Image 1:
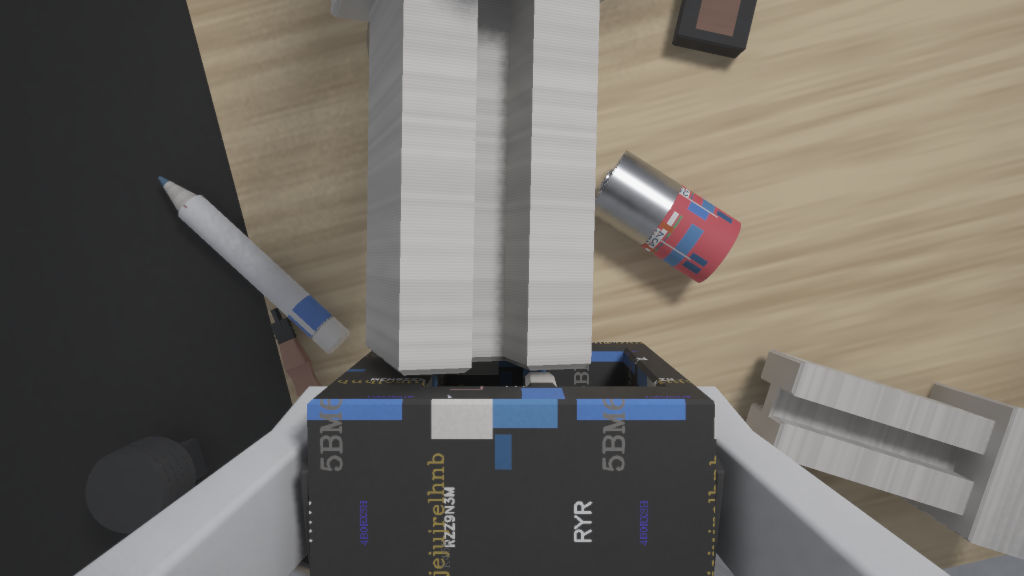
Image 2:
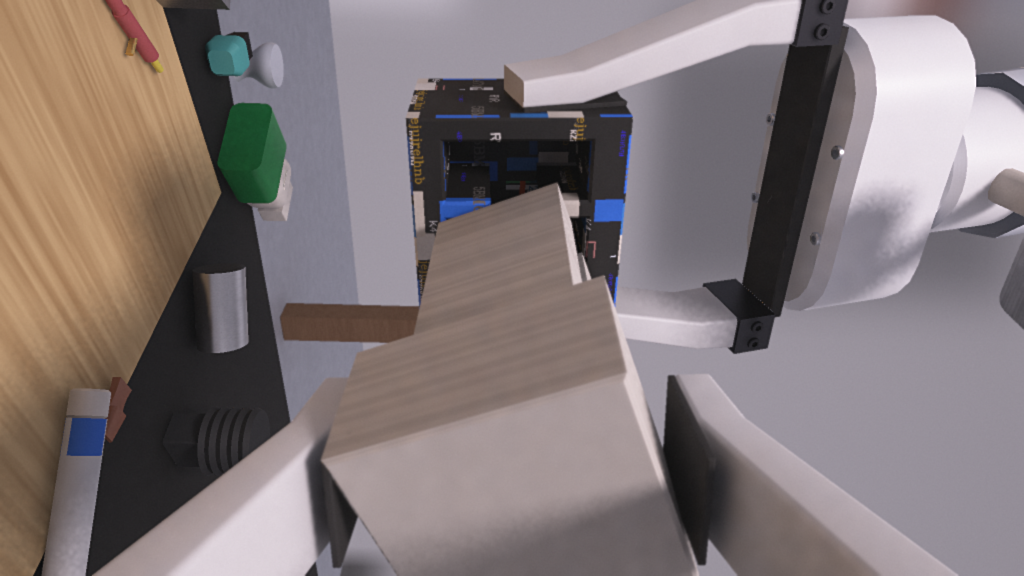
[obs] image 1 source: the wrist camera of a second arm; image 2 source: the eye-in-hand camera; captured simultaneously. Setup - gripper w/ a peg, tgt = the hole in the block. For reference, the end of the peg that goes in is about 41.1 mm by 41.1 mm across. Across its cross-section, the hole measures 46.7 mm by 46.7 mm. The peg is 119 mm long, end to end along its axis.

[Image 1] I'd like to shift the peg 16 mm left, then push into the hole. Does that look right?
Not yet. That move goes the wrong way. Swing the peg's back end 2° closer to the camera, pivoting on its tip. Twist it 20° clockwise, as seen from its back end. Shift the peg 16 mm right. Then guide it straight in.
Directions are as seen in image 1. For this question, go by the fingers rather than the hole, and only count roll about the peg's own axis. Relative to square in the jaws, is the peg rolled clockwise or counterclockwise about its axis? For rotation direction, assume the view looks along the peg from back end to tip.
Counterclockwise
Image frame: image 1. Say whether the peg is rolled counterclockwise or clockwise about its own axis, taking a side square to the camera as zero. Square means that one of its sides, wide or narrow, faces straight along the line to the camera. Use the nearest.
Counterclockwise
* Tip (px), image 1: x=469, y=358
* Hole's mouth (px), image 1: x=537, y=364
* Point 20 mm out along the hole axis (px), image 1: x=538, y=277
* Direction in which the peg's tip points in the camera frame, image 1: [-0.02, 1.00, 0.04]
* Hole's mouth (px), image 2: x=517, y=210
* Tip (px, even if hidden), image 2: x=518, y=254
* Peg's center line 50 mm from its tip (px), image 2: x=519, y=335
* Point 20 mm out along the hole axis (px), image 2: x=519, y=237
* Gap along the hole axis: 1 mm
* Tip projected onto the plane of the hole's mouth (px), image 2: x=518, y=252
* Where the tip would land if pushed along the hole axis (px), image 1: x=469, y=364
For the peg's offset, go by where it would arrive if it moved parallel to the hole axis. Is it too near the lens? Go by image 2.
No
